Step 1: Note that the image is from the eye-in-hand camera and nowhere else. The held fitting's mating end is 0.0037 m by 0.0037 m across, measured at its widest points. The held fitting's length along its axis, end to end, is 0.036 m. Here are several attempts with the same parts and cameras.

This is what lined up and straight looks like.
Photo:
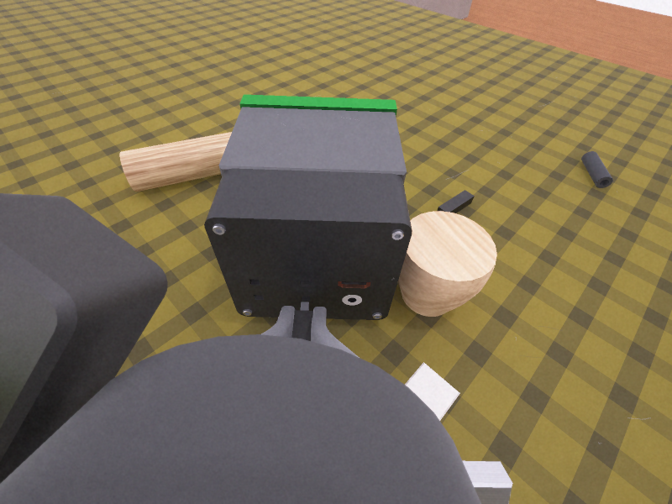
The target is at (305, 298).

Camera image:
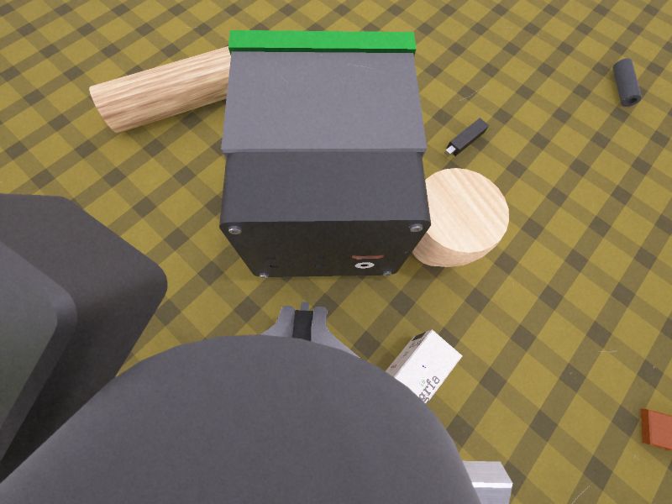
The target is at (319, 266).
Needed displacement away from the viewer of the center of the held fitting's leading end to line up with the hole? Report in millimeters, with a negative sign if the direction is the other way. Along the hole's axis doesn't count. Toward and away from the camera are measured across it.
1.1
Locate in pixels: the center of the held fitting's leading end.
(305, 304)
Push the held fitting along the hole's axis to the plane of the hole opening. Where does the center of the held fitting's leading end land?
(305, 265)
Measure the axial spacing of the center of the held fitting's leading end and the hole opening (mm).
19.0

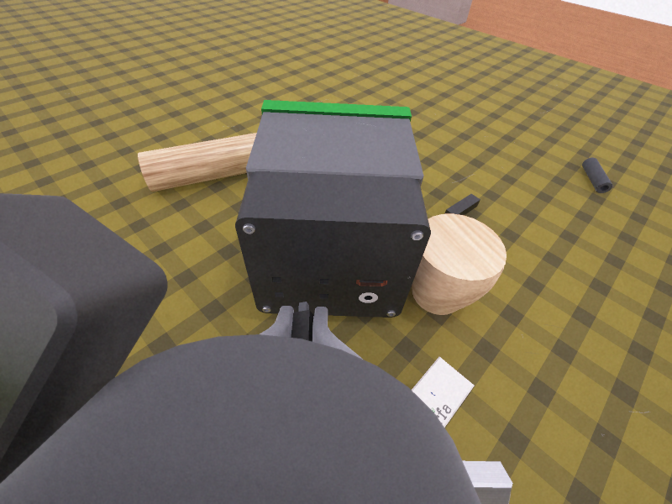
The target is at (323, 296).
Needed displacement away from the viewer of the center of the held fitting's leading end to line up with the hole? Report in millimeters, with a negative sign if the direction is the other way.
4.9
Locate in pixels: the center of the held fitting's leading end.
(304, 303)
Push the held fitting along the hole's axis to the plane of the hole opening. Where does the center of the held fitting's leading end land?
(305, 289)
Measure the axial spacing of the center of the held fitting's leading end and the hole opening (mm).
7.9
